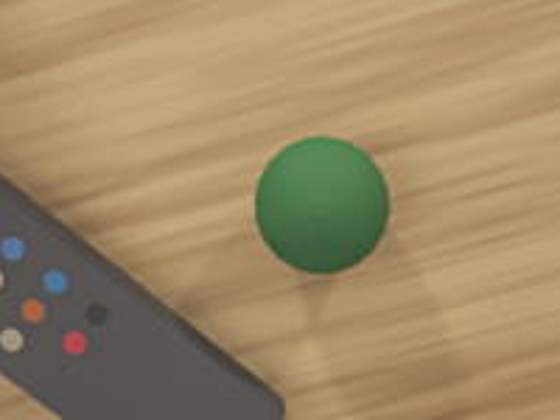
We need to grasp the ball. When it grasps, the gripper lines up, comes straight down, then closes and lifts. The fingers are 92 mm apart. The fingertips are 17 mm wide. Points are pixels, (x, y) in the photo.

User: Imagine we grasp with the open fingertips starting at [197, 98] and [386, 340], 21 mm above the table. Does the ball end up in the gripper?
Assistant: Yes.
